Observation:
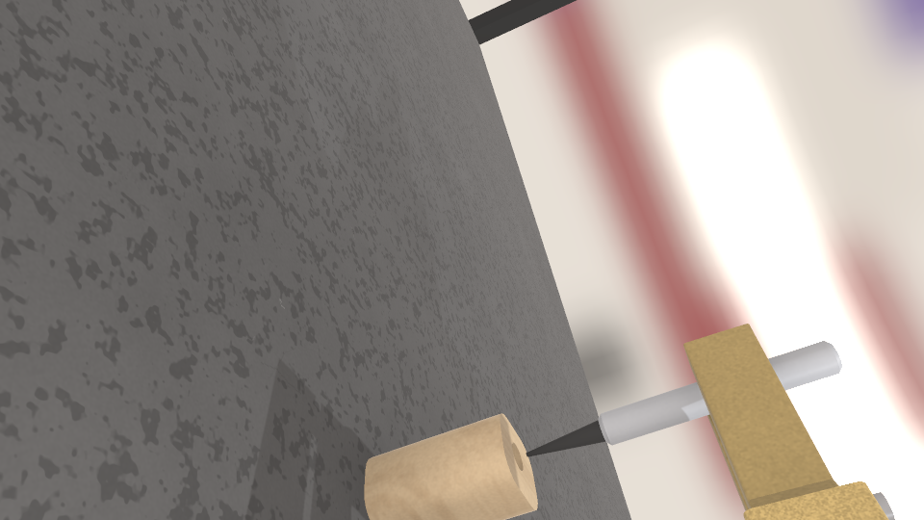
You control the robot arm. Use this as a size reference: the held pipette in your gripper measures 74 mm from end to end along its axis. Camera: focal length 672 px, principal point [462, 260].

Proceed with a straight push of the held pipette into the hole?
Yes. It's lined up and straight, so guide it straight in.

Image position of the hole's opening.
[517, 456]

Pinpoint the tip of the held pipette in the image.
[526, 454]

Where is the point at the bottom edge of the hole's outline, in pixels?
[522, 470]

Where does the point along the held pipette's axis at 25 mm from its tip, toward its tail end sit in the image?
[625, 423]

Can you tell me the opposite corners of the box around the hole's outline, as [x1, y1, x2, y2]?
[512, 442, 523, 470]

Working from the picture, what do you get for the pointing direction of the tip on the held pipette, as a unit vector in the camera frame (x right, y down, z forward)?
[-0.91, 0.36, 0.20]

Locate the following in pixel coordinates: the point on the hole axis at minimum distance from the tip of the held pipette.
[526, 453]

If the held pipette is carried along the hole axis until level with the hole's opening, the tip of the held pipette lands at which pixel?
[518, 457]

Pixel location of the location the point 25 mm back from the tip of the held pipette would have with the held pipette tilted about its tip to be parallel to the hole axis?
[625, 423]
